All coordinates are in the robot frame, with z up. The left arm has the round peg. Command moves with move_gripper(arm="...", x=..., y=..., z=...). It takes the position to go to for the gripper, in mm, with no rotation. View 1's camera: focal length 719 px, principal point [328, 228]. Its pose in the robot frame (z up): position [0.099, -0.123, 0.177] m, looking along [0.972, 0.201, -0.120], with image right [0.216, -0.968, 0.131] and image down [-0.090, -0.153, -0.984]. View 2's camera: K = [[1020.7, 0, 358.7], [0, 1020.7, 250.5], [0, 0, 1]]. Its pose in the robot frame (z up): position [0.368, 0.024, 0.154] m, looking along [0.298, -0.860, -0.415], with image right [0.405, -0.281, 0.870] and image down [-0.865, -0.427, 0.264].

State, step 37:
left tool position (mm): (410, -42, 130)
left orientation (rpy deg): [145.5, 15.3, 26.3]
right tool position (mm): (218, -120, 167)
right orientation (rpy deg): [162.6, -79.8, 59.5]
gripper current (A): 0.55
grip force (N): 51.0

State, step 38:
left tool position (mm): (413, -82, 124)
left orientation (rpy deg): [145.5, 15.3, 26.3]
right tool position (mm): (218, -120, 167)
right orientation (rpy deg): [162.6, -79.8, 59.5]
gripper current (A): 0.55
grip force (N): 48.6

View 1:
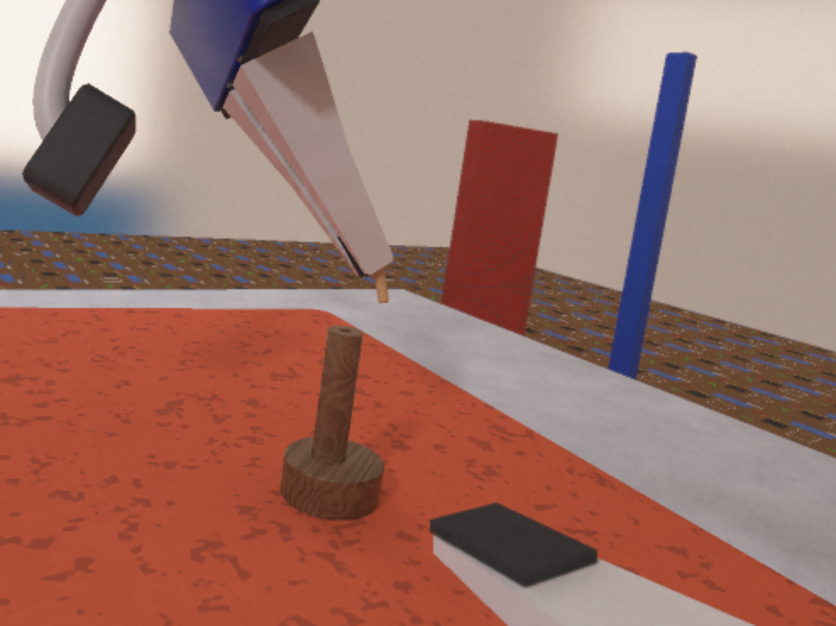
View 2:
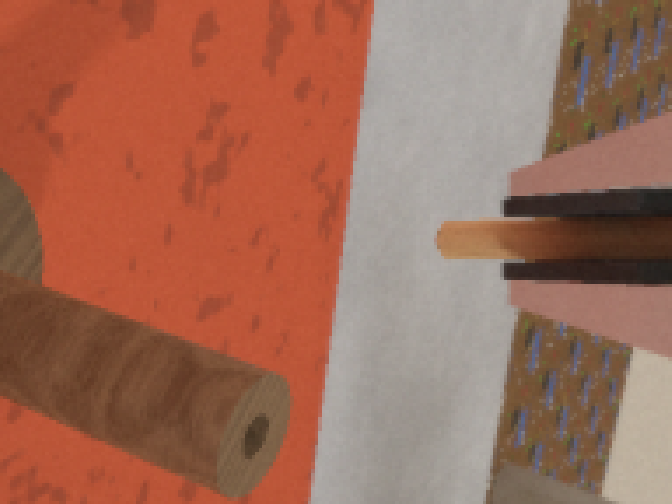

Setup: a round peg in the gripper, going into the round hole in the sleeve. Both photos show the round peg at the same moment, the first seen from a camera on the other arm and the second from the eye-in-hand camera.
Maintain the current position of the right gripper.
move_gripper(arm="right", x=218, y=-120, z=167)
